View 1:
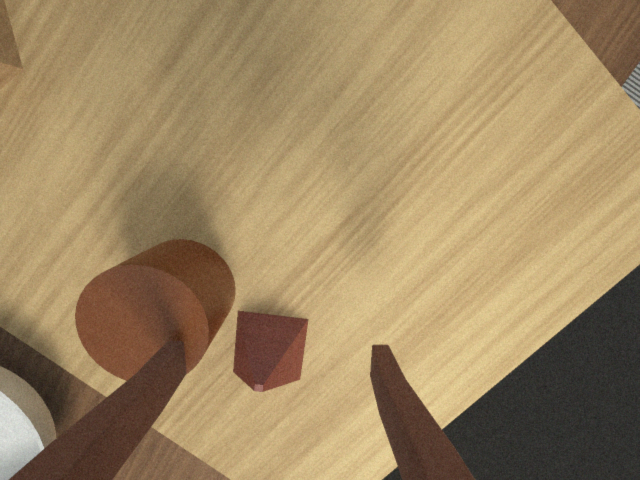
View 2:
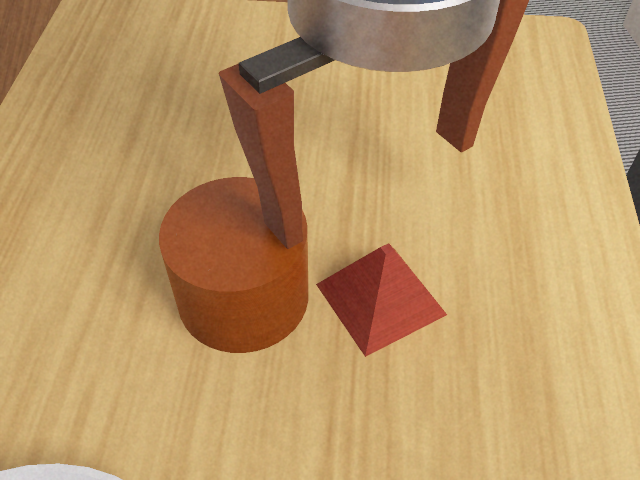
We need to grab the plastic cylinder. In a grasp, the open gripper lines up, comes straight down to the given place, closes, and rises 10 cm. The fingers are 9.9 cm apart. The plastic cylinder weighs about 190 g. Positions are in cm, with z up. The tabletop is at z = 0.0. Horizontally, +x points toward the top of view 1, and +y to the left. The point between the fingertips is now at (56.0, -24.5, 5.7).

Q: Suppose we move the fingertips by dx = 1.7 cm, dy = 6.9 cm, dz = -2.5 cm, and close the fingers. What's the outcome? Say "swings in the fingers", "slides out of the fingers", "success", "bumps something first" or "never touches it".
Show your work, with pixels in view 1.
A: Open fingertips: (83, 307) and (250, 310)
Their height above the table: 3.2 cm
Way in: clear.
The fingers overlap it by 2.3 cm from their tips.
Width at the pads: 6.9 cm
Once gripped, the pads press on it head-on.
Weight: about 190 g
Center of mass: (166, 305), 0.1 cm horizontally from the middle of where it's gripped
The pads can hold that.
Answer: success

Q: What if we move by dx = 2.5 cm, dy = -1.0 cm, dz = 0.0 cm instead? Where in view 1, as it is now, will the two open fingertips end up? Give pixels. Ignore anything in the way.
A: (199, 315) and (391, 319)

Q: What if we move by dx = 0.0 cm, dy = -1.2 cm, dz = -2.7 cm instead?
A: (222, 331) and (382, 334)
